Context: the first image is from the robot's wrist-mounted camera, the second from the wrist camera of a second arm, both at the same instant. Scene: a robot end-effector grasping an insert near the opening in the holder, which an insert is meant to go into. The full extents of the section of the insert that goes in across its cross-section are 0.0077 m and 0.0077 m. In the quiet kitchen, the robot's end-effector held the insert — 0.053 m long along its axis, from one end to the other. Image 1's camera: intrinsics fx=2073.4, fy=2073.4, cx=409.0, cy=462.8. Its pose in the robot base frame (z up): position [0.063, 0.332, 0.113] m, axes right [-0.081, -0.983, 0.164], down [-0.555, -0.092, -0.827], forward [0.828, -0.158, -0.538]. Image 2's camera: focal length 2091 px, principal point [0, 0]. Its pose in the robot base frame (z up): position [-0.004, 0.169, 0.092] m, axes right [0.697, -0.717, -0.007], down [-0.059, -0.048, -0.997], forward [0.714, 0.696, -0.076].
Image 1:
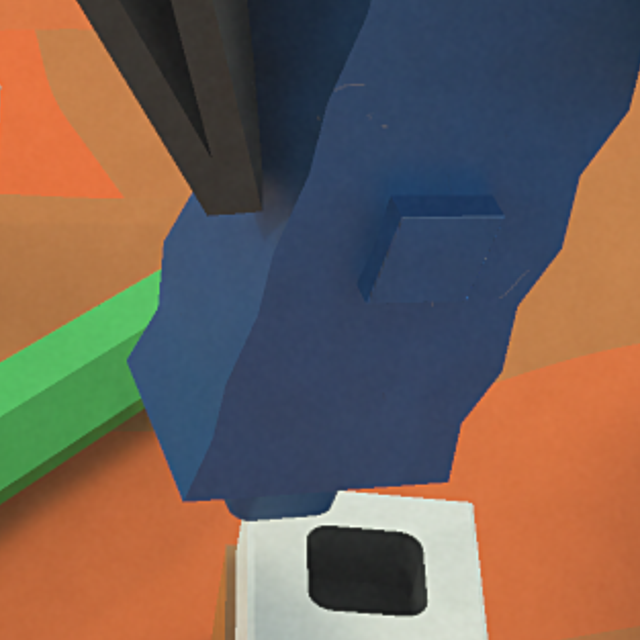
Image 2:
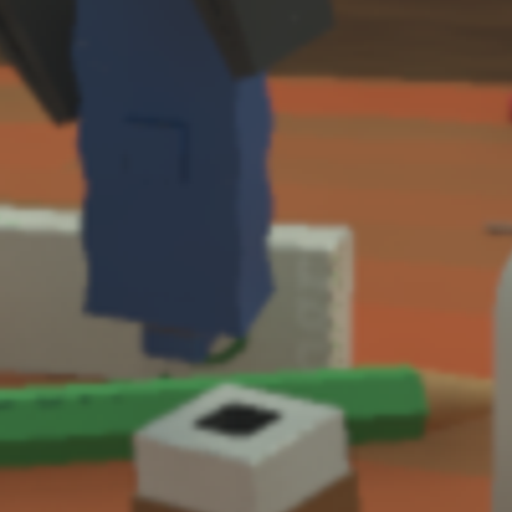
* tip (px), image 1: [266, 478]
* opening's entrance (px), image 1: [366, 570]
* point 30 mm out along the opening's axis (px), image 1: [445, 227]
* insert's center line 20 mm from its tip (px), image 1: [352, 260]
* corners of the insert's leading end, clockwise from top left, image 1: [196, 440], [298, 434], [336, 516], [231, 525]
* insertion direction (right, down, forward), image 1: [-0.17, 0.73, 0.66]
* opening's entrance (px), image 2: [237, 419]
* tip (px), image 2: [180, 345]
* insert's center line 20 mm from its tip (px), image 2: [176, 186]
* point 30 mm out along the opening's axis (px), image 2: [212, 163]
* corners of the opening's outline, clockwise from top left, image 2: [184, 426], [230, 400], [290, 413], [244, 440]
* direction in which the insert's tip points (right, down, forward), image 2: [0.05, 0.95, 0.32]
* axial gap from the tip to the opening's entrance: 7 mm
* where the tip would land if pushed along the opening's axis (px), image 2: [186, 404]
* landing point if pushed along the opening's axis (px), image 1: [253, 552]
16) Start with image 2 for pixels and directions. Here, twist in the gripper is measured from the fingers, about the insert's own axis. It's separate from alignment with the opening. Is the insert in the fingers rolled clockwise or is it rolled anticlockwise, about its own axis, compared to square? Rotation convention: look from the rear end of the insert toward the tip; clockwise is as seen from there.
anticlockwise
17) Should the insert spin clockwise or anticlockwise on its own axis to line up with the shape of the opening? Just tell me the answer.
clockwise
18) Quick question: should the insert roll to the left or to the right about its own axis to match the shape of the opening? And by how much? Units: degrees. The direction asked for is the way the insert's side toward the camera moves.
20° left
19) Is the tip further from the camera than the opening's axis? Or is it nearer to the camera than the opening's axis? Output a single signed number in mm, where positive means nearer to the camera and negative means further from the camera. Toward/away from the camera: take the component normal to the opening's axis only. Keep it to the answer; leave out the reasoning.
-6
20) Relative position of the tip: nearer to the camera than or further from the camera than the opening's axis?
further
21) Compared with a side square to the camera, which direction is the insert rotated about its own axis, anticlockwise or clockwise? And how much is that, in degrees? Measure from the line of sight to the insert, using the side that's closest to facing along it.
Unclear from this view: probably between 24° clockwise and 12° anticlockwise. I'd look again from closer, or from another side.
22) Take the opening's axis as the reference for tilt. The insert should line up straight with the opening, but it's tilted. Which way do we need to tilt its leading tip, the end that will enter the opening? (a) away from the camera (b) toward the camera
b
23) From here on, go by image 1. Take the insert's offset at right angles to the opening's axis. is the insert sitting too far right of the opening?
no
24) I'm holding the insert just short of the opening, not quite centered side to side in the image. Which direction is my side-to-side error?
Leftward.
